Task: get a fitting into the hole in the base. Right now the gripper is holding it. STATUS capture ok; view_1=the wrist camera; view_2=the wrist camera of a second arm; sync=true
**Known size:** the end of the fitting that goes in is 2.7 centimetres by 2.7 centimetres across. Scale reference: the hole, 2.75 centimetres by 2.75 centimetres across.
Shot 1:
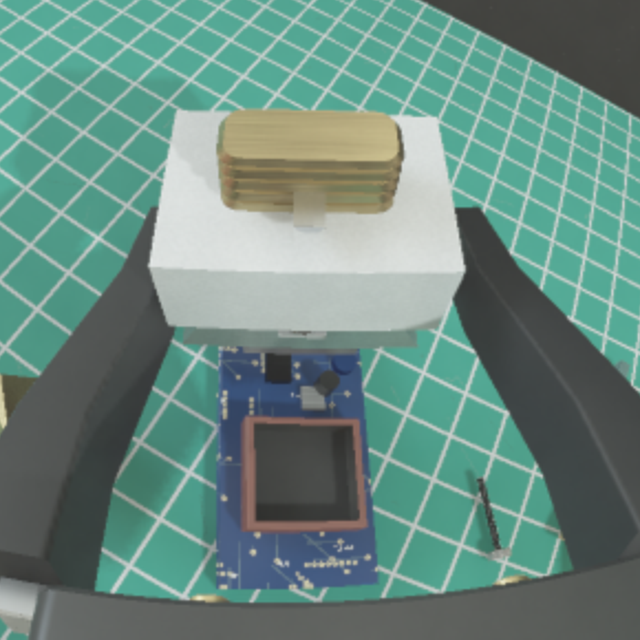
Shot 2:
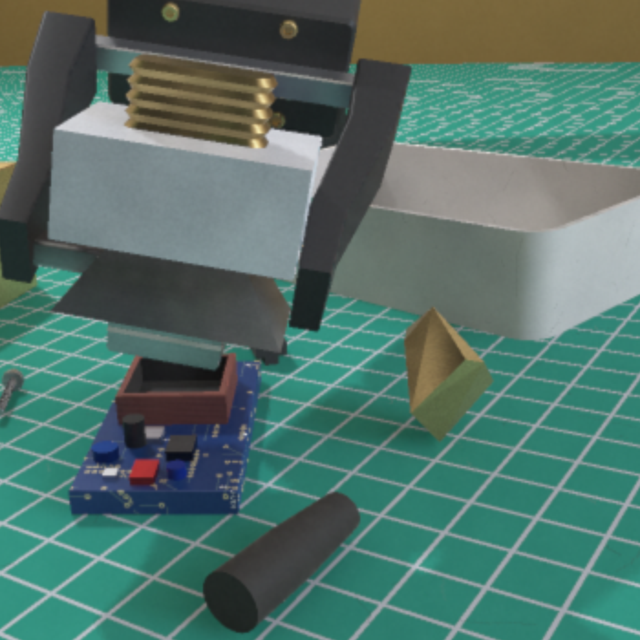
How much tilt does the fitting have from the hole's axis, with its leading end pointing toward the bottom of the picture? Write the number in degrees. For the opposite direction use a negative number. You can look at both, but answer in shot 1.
1
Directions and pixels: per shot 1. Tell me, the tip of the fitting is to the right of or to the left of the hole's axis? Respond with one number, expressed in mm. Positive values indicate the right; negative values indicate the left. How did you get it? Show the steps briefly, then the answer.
Leading end at (299, 307), hole at (306, 472)
Gap along the axis ≈ 24.6 mm
Pushed straight in, it lands at (280, 343)
Its miss has a component of 27.8 px to the left
Scale that way ≈ 3.6 px/mm
Offset = 27.8 / 3.6 = 7.7 mm
So: -7.7
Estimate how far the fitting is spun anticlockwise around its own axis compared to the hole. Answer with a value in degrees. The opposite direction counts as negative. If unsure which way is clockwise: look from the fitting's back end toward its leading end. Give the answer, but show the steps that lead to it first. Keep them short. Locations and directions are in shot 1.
Across its leading end, its midline runs from (249, 306) to (350, 307)
Matched to the hole, that would run from (249, 308) to (350, 306)
So it's rolled about 2° clockwise
So: -2
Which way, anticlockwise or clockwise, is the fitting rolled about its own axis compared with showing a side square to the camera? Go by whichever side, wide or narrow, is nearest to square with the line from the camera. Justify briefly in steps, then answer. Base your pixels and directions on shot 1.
Across its leading end, its midline runs from (249, 306) to (350, 307)
Square to the camera, that would run from (249, 303) to (350, 310)
So it's rolled about 3° anticlockwise
So: anticlockwise
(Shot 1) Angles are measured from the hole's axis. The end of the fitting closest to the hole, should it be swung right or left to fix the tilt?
It should be swung left.
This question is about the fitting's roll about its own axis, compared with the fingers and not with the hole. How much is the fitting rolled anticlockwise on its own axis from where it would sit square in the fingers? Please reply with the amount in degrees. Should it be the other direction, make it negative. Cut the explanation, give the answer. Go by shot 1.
-1
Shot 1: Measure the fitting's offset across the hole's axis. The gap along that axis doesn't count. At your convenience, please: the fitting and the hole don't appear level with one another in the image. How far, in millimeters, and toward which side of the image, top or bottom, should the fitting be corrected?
Toward the bottom, 37.6 mm
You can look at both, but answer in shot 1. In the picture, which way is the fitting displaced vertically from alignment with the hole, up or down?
Up
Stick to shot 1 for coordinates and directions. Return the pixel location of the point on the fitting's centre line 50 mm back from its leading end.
(307, 188)
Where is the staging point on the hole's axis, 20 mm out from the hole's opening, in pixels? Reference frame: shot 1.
(326, 457)
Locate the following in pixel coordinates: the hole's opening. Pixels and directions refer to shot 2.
(177, 373)
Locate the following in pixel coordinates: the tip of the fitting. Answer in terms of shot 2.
(172, 340)
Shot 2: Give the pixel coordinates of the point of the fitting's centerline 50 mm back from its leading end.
(196, 136)
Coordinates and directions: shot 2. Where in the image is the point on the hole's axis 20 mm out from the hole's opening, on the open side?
(172, 308)
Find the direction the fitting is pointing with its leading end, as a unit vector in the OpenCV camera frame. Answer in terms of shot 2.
[-0.12, 0.88, 0.46]
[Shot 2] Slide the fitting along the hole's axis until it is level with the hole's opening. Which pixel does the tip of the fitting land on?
(179, 429)
